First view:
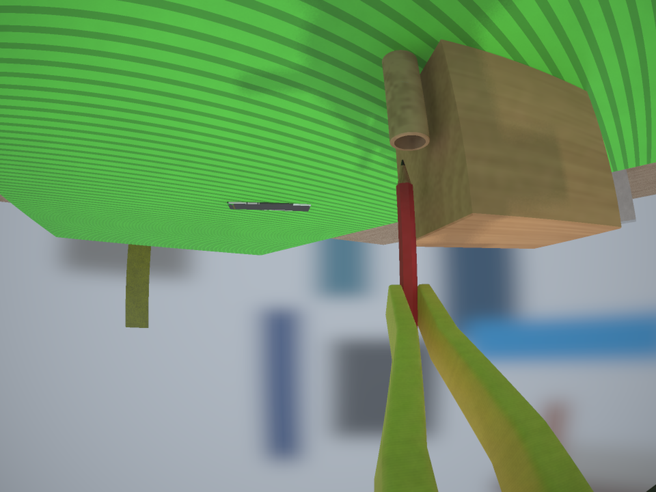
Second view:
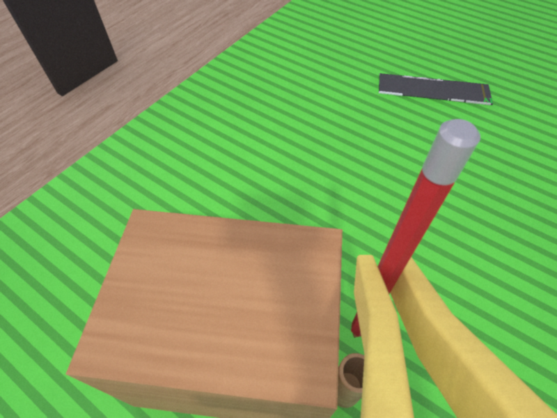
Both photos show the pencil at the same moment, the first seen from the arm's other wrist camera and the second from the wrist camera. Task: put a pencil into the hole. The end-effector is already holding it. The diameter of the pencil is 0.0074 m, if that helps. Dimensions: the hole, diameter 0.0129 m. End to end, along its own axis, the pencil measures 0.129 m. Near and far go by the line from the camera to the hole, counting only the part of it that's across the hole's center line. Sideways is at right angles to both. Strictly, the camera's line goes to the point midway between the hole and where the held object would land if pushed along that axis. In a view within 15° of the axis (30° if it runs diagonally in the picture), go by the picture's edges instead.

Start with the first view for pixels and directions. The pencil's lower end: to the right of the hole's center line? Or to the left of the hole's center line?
Left
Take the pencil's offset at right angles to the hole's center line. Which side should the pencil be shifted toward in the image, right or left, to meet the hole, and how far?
Right, 3.9 mm
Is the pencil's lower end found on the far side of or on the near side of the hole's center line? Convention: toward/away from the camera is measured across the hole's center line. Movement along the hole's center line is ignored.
Far side
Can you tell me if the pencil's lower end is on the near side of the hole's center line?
No
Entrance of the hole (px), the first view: [409, 142]
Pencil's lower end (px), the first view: [402, 159]
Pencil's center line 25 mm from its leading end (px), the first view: [406, 214]
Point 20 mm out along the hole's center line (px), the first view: [414, 189]
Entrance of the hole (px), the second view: [357, 372]
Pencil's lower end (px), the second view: [354, 336]
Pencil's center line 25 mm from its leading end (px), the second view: [363, 318]
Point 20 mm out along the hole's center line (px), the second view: [365, 361]
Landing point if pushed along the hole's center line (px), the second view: [353, 337]
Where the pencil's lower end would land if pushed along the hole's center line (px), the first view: [402, 157]
